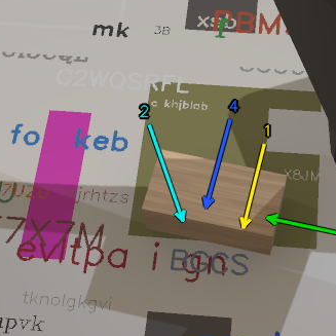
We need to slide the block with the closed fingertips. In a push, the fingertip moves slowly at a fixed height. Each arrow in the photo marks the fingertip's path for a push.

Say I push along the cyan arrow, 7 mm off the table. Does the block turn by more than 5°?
Yes.
